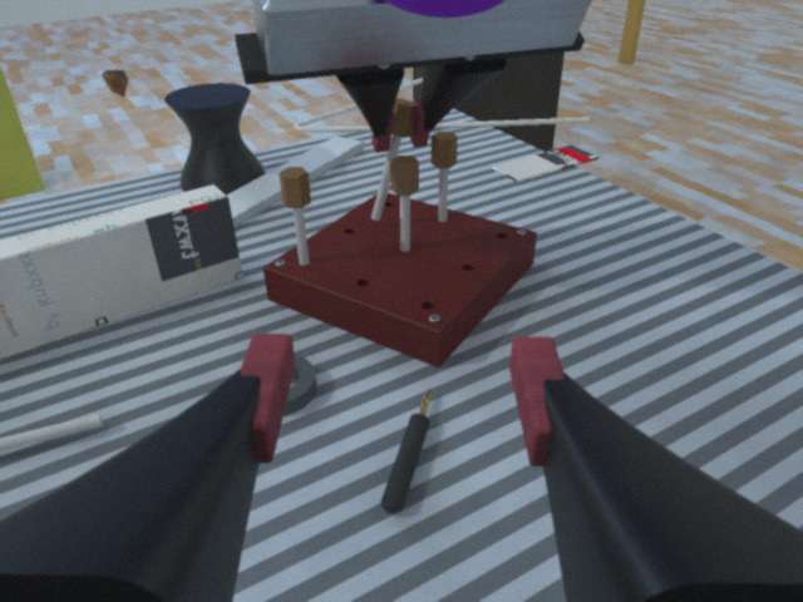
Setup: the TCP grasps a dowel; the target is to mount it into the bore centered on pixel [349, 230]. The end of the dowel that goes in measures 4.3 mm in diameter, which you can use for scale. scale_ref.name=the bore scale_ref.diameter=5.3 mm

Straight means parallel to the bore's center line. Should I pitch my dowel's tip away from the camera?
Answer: Yes.

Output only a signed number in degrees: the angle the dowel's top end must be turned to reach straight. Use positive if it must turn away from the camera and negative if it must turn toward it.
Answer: -4

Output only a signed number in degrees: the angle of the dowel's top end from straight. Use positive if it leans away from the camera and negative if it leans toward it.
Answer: 4

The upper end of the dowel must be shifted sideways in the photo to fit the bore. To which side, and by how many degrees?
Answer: Left, 16°

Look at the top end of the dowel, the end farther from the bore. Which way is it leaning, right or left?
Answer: Right

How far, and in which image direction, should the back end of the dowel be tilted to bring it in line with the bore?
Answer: 16° to the left

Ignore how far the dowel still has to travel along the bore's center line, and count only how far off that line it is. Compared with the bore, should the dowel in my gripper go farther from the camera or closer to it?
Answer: It should go closer to the camera.

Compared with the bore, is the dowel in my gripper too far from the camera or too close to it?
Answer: It's too far from the camera.

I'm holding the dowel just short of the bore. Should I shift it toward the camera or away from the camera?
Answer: I should shift it toward the camera.

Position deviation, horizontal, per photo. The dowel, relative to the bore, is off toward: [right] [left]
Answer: Right
